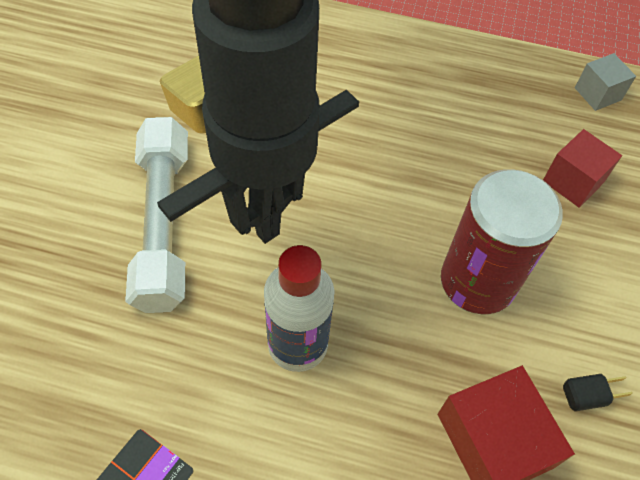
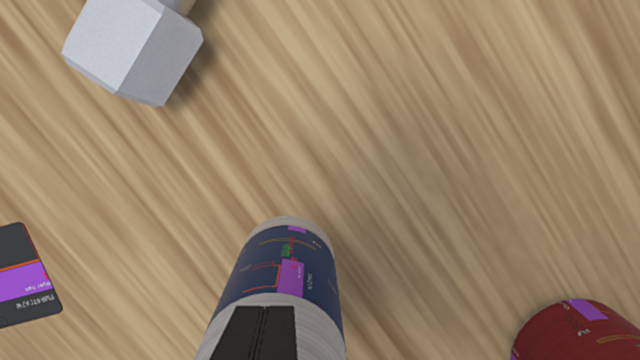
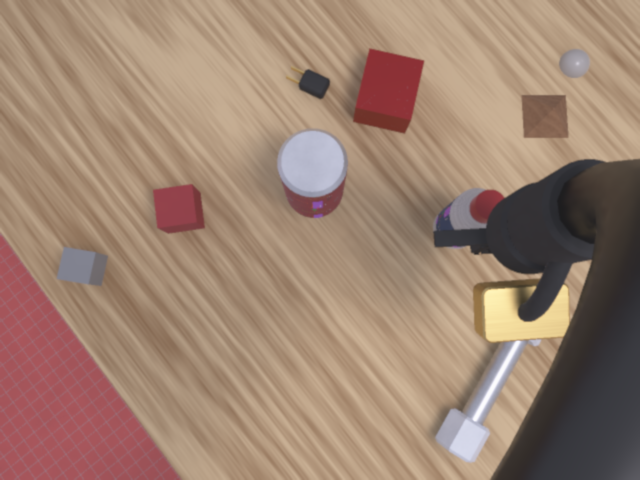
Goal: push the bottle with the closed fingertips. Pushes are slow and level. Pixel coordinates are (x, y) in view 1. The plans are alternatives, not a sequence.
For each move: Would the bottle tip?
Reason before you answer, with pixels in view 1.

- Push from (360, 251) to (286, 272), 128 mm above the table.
Center of mass: (298, 313)
The push is 128 mm up, and the edge of the base is 24 mm past the center of mass.
Tipping takes table friction over about 0.2, and most tables have more.
Answer: Yes

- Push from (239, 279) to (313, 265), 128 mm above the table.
Center of mass: (298, 313)
The push is 128 mm up, and the edge of the base is 24 mm past the center of mass.
Tipping takes table friction over about 0.2, and most tables have more.
Answer: Yes
